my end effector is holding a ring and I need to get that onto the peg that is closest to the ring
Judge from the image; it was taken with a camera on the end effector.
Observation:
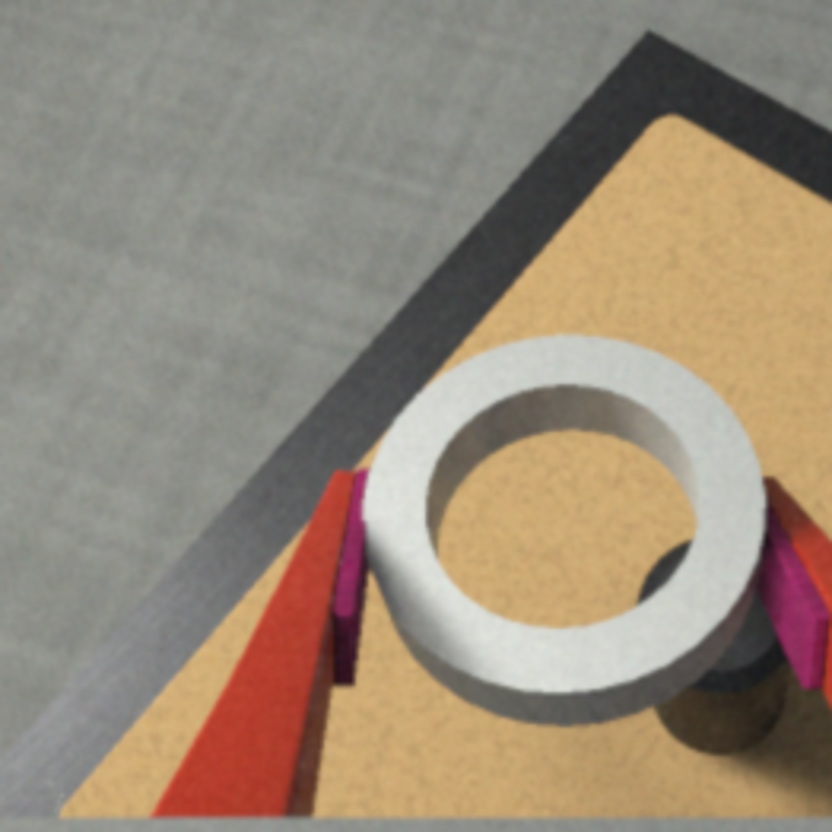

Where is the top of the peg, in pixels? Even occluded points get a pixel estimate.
(717, 607)

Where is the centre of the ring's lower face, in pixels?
(567, 542)

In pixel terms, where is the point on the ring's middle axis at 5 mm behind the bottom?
(564, 518)

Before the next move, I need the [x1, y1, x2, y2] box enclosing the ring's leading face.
[379, 383, 760, 726]

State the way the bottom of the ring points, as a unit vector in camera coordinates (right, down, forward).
[0.09, 0.56, 0.83]

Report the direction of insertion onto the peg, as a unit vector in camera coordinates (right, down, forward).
[0.12, 0.43, 0.90]

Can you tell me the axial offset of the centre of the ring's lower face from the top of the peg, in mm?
25

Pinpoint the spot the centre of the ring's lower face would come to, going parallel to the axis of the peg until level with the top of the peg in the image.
(588, 613)

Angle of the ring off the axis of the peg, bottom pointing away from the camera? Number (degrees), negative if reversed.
-8

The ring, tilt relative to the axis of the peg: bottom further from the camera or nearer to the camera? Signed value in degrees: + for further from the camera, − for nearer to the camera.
-8

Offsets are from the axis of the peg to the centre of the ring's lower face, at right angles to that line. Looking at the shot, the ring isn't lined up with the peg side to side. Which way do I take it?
Right

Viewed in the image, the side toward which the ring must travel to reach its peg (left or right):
Right
